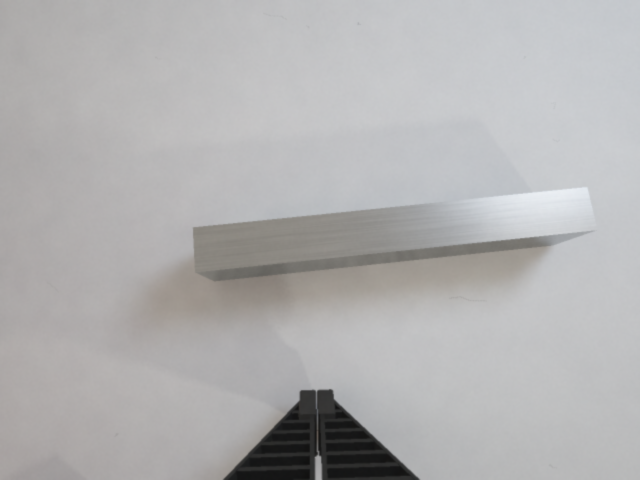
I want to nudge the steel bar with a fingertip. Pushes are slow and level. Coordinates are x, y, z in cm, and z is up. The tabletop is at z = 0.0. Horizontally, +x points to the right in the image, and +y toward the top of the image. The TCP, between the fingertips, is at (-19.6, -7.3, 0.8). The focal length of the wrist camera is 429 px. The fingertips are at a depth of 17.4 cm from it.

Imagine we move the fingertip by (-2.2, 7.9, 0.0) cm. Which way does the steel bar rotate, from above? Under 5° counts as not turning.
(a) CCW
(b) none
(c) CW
c

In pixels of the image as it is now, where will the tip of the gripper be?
(267, 222)

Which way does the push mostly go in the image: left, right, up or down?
up

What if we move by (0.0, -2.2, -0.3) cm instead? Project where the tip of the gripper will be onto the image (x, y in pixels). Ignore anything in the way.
(316, 467)
